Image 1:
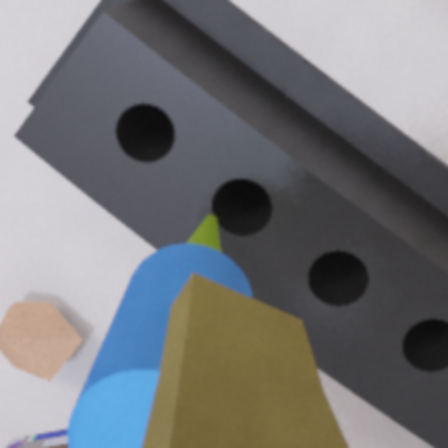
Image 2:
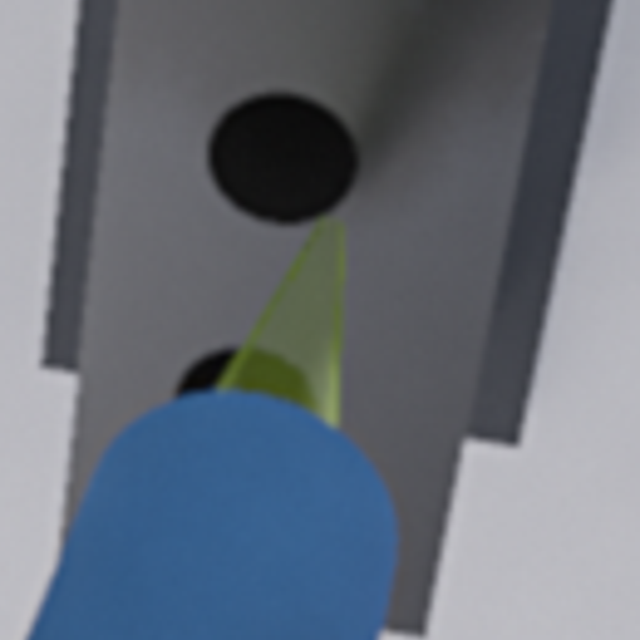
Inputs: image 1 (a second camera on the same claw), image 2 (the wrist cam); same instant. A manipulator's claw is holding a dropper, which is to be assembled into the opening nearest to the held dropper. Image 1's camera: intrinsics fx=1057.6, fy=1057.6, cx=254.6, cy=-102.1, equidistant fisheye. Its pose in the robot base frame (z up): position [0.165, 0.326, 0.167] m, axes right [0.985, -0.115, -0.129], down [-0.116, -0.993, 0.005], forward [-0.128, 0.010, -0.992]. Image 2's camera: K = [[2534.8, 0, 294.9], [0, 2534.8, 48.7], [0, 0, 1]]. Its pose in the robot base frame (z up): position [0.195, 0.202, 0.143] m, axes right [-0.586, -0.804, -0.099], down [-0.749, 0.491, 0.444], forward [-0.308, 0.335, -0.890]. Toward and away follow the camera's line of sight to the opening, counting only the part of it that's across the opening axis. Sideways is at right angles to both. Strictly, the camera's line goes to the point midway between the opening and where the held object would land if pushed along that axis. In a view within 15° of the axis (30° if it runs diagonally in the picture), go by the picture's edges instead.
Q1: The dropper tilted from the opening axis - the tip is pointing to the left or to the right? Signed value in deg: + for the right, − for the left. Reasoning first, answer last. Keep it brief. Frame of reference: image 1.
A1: Tip at (210, 220)
20 mm back along its center line: (201, 256)
If it were straight, that would be at (190, 255)
The difference has a component of 9.7 px to the right
At about 6.02 px/mm, that's 9.7 / 6.02 = 1.6 mm
Its back end leans asin(1.6 / 20) = 5° that way, so its tip points to the left
Answer: -5
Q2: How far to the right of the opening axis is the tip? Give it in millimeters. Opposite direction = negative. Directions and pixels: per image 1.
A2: -3.9
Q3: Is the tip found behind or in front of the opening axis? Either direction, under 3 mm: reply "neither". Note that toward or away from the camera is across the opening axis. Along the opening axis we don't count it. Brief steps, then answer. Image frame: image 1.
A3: Image 1: tip at (210, 220), opening at (241, 207)
Image 2: tip at (330, 230), opening at (282, 159)
Let g be the gap along the axis, d the offset away from image 1's camera, and s the offset to the right in image 1
s ≈ -3.9 mm
In image 1 it looks 4.7 mm out along the axis: 0.32 g + 0.95 d + 0.03 s = 4.7
In image 2 it looks 4.4 mm out along the axis: 0.49 g - 0.2 d - 0.85 s = 4.4
Solving: g = 3.8 mm, d = 3.8 mm
Answer: Behind
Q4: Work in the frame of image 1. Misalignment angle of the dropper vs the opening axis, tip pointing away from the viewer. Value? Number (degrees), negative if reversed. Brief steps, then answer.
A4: If it were straight, the dropper would be seen about 20° from end-on
It's seen about 18° from end-on
Its back end leans 20 - 18 = 2° toward the viewer, so its tip points away from the viewer
Answer: 2
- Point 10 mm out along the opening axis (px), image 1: (233, 223)
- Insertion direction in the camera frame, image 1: [0.13, 0.00, 0.99]
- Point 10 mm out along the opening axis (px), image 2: (267, 227)
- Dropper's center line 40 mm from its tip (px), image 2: (242, 522)
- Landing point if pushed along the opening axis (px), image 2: (334, 205)
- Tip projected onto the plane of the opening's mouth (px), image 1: (214, 214)
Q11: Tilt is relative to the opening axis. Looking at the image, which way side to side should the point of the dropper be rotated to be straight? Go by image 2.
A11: Left
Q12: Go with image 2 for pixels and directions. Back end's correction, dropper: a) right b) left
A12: a
